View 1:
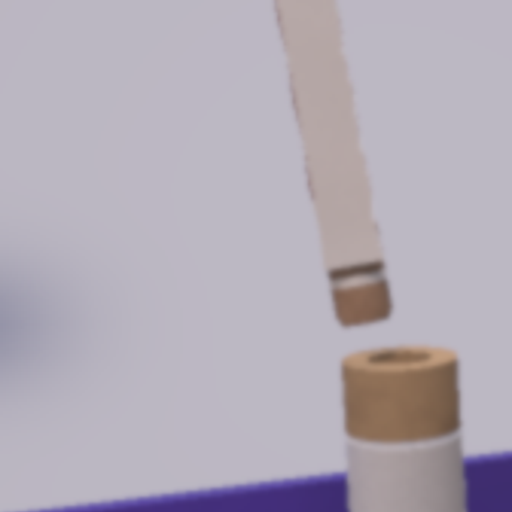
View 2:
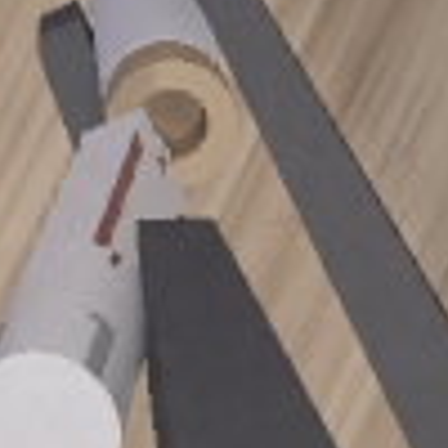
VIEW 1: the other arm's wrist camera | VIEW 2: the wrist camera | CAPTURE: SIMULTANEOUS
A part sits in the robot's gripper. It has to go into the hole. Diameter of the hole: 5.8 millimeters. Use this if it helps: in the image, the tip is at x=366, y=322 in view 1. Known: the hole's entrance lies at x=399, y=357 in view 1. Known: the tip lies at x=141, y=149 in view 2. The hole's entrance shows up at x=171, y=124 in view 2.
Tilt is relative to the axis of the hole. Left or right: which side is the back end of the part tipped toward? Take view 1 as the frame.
Left

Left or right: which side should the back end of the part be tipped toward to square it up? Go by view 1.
Right

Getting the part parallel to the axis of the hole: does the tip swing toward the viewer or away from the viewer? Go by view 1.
Away
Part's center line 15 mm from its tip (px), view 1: x=335, y=155
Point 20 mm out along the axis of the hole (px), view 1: x=386, y=132
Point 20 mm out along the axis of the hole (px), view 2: x=190, y=204
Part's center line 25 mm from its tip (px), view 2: x=105, y=248
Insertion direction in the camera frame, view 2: [0.01, -0.12, 0.99]
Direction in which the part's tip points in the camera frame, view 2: [0.16, -0.09, 0.98]
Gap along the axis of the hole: 3 mm
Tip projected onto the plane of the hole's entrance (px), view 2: x=139, y=137
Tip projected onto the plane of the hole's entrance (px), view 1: x=368, y=359
